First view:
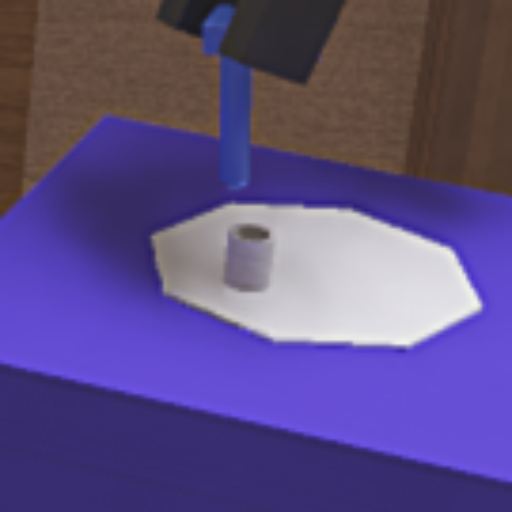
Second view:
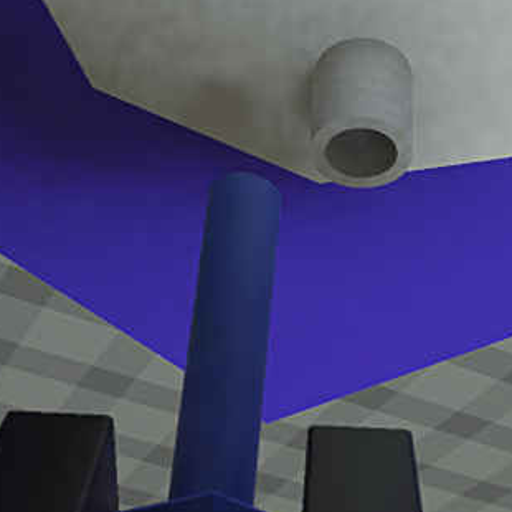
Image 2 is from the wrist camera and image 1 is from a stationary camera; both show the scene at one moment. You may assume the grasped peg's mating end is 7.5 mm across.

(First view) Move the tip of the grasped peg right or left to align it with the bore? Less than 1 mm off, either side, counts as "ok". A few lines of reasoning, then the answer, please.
Leading end at (234, 183), bore at (253, 233)
Gap along the axis ≈ 7.6 mm
Pushed straight in, it lands at (231, 212)
Its miss has a component of 24.2 px left
Scale that way ≈ 4.2 px/mm
Offset = 24.2 / 4.2 = 5.8 mm
Answer: right
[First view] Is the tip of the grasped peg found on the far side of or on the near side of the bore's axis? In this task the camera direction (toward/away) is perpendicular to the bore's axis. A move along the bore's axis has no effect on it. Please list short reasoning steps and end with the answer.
The first view: leading end at (234, 183), bore at (253, 233)
The second view: leading end at (246, 185), bore at (361, 153)
Let g be the gap along the axis, d the offset away from the first view's camera, and s the offset to the right in the first view
s ≈ -5.8 mm
In the first view it looks 11.3 mm out along the axis: 0.92 g + 0.39 d = 11.3
In the second view it looks 3.6 mm out along the axis: 0.73 g - 0.45 d - 0.51 s = 3.6
Solving: g = 7.6 mm, d = 11.0 mm
Answer: far side
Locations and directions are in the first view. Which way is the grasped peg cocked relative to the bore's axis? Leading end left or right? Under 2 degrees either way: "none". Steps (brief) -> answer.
Leading end at (234, 183)
30 mm back along its center line: (235, 68)
If it were straight, that would be at (249, 65)
The difference has a component of 13.1 px left
At about 4.27 px/mm, that's 13.1 / 4.27 = 3.1 mm
Its rear end leans asin(3.1 / 30) = 6° that way, so its leading end points right
Answer: right
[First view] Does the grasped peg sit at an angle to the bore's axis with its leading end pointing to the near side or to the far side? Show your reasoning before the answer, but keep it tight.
If it were straight, the grasped peg would be seen about 68° from end-on
It's seen about 64° from end-on
Its rear end leans 68 - 64 = 4° to the near side, so its leading end points to the far side
Answer: far side
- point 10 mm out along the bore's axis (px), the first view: (257, 194)
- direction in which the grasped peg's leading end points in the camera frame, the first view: [0.01, 0.91, 0.42]
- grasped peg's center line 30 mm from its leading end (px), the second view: (215, 462)
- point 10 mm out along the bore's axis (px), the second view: (359, 223)
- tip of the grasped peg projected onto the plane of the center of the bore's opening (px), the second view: (252, 132)
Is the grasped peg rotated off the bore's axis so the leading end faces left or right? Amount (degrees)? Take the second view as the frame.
0 degrees
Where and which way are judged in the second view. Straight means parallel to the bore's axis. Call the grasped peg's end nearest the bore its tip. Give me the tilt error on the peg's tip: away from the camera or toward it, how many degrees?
Toward the camera, 7°
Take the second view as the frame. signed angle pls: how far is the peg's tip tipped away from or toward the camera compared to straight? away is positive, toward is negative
-7°
